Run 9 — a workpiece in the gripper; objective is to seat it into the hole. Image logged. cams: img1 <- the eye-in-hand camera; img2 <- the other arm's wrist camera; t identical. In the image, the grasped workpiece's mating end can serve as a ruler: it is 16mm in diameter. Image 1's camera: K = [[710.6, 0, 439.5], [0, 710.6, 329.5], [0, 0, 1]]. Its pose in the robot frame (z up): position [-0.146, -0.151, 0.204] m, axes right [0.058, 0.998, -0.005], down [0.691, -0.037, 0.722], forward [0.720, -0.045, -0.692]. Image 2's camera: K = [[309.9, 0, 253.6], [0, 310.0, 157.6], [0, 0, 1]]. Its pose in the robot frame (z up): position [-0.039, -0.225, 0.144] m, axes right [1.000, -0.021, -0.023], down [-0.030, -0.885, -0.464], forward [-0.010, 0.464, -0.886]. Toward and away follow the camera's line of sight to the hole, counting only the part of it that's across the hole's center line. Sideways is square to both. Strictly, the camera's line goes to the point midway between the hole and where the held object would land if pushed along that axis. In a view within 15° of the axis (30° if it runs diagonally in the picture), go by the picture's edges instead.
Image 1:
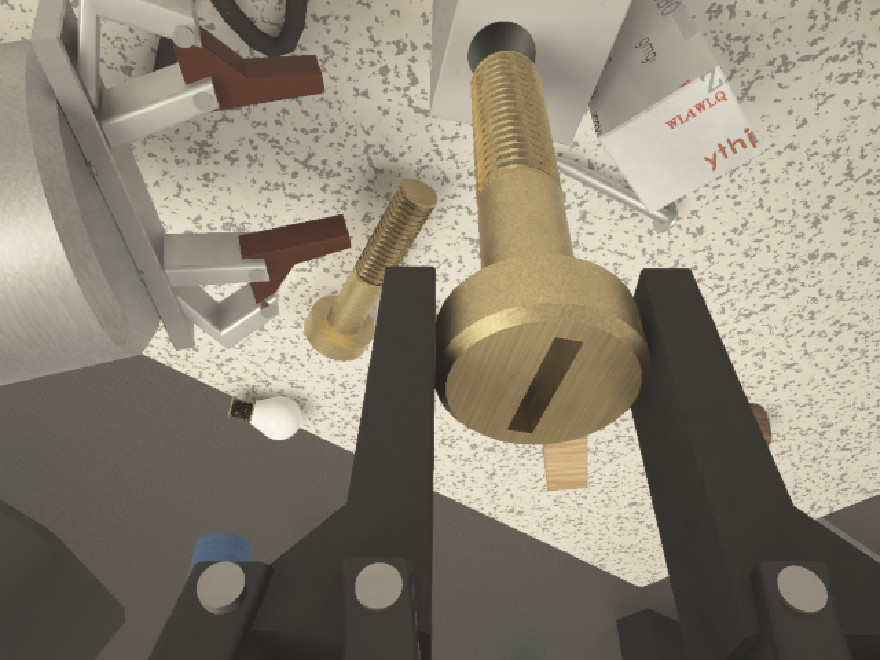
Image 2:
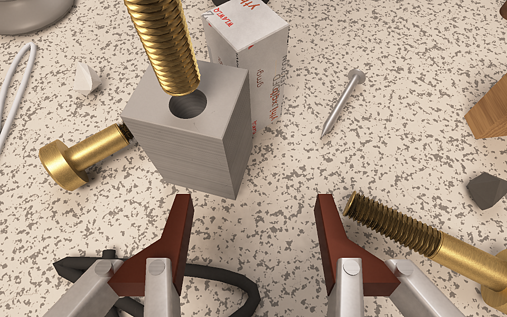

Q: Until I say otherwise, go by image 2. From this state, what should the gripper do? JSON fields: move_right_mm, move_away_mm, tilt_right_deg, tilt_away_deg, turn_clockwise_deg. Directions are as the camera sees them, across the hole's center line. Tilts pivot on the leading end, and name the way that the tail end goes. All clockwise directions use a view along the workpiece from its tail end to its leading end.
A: {"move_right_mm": -0.1, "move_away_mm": 0.0, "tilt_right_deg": 0, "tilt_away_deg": 0, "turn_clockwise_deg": 0}
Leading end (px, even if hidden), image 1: x=505, y=82
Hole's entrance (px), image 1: x=501, y=55
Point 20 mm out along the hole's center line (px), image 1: x=506, y=96
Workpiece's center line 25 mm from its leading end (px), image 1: x=512, y=141
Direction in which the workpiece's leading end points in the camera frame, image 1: [0.00, -0.72, 0.69]
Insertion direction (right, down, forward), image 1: [0.00, -0.72, 0.69]
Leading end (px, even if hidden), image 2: x=180, y=81
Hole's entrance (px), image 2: x=187, y=103
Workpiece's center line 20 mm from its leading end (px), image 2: x=166, y=40
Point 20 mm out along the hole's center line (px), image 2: x=176, y=69
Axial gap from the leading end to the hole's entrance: 13.5 mm
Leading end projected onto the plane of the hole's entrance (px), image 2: x=188, y=103
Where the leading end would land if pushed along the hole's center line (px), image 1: x=501, y=55

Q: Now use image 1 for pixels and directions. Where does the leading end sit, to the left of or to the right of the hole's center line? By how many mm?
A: 0.0 mm
